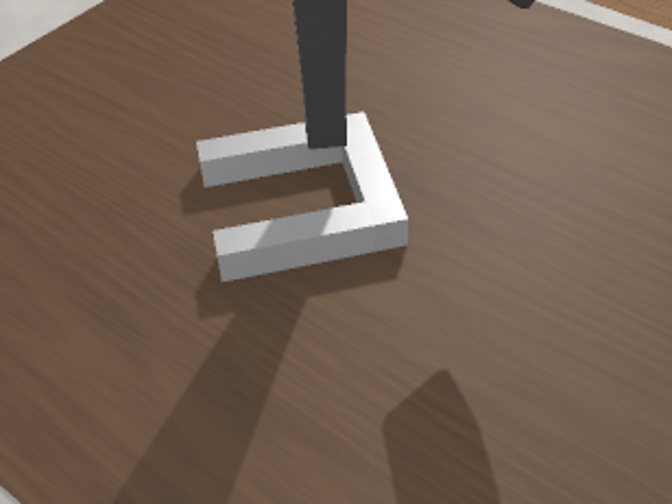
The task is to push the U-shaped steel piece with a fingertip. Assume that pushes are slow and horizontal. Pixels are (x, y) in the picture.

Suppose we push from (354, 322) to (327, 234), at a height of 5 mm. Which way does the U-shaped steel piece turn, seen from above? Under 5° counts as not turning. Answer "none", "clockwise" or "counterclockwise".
none
